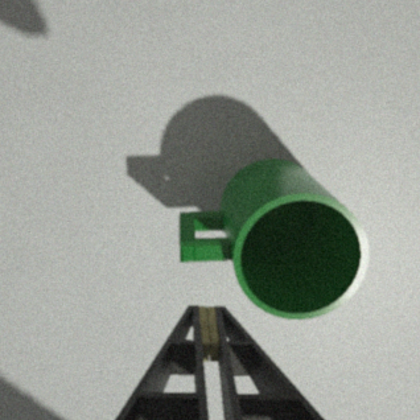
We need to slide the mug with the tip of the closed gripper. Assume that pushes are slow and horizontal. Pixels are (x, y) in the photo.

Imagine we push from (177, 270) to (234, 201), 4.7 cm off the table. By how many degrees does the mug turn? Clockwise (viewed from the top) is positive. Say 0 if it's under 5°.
40
